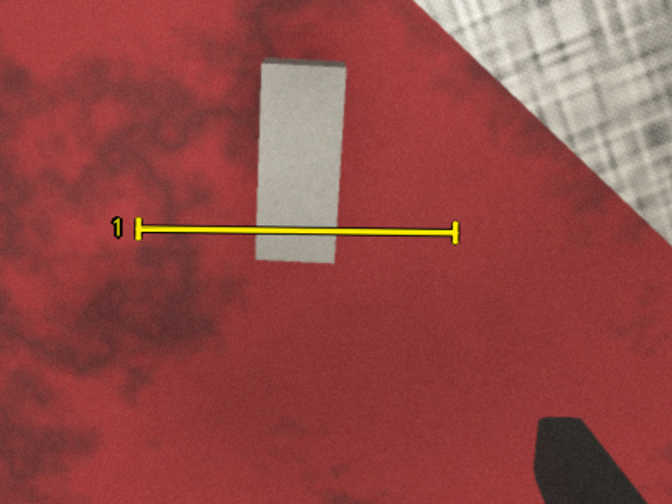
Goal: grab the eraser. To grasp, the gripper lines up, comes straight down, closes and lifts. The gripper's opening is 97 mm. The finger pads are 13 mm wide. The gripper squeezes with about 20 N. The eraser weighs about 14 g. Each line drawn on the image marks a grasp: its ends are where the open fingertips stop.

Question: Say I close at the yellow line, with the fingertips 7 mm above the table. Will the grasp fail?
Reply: No.
